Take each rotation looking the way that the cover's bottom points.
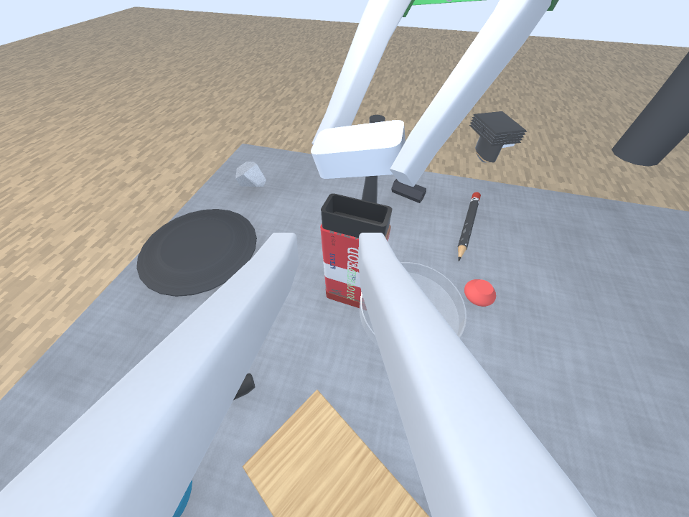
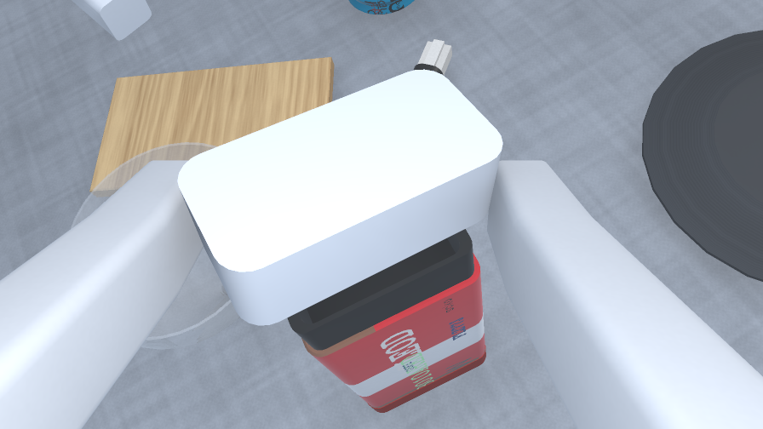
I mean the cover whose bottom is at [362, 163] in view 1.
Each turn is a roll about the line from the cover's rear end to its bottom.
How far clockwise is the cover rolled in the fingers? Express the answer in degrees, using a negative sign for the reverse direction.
-30
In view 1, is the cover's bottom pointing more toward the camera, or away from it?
away
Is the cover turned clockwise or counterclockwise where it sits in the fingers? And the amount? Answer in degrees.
counterclockwise, 30 degrees
